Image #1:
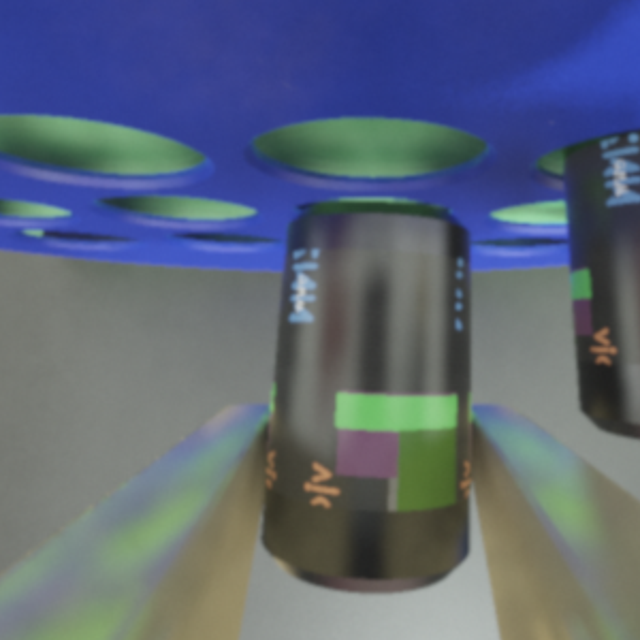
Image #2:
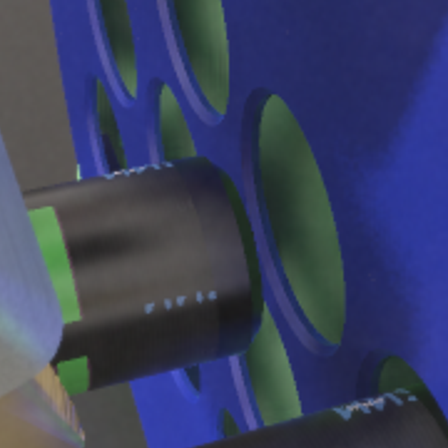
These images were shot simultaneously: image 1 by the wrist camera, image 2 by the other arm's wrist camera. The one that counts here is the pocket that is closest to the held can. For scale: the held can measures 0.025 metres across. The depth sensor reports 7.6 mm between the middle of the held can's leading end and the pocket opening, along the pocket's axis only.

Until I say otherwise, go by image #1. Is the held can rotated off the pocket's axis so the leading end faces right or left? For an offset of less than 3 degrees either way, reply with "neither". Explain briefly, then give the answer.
Leading end at (379, 217)
30 mm back along its center line: (369, 453)
If it were straight, that would be at (376, 454)
The difference has a component of 7.6 px left
At about 8.02 px/mm, that's 7.6 / 8.02 = 0.9 mm
Its rear end leans asin(0.9 / 30) = 2° that way, so its leading end points right
So: neither

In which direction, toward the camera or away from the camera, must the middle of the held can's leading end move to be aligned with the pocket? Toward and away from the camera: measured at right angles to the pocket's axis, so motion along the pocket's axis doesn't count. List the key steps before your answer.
Image #1: leading end at (379, 217), pocket at (370, 162)
Image #2: leading end at (235, 250), pocket at (288, 222)
Let g be the gap along the axis, d the offset away from image #1's camera, and s the offset to the right in image #1
s ≈ 1.4 mm
In image #1 it looks 7.5 mm out along the axis: 0.96 g + 0.28 d = 7.5
In image #2 it looks 1.7 mm across the axis (down is positive): 0.55 d + 0.84 s = 1.7
Solving: g = 7.5 mm, d = 1.0 mm
So: Toward
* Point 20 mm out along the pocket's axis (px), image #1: (367, 309)
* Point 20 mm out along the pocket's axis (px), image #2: (136, 261)
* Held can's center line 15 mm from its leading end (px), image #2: (118, 276)
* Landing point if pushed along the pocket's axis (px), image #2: (291, 236)
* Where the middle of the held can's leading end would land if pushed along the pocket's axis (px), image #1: (380, 164)
